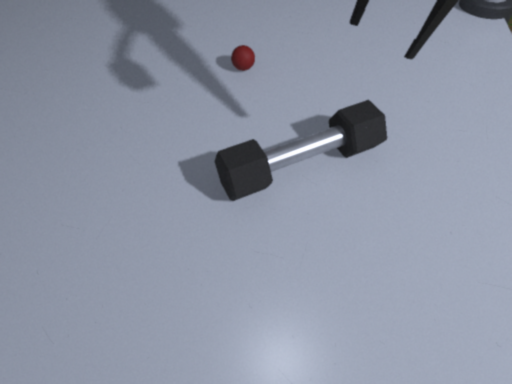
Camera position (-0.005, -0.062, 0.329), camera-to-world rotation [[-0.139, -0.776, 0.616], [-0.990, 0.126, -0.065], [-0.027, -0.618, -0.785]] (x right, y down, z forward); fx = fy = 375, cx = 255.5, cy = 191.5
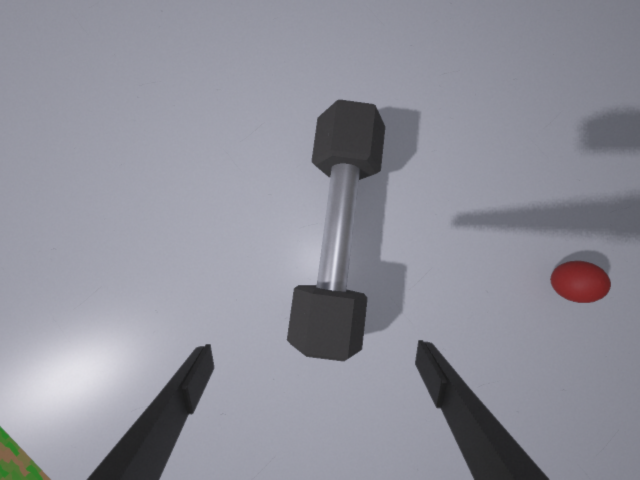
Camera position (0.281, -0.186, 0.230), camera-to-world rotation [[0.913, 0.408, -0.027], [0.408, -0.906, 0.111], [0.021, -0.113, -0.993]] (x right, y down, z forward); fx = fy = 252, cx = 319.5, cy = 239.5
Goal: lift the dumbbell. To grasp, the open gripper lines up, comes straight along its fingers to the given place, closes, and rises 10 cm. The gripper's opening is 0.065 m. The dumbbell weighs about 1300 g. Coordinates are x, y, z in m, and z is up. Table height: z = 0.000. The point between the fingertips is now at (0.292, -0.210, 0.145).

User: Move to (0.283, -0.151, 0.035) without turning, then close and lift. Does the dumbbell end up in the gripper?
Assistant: No.

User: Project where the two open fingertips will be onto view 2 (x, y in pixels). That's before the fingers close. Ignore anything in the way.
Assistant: (293, 229) and (376, 228)

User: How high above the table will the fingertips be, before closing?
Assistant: 0.035 m
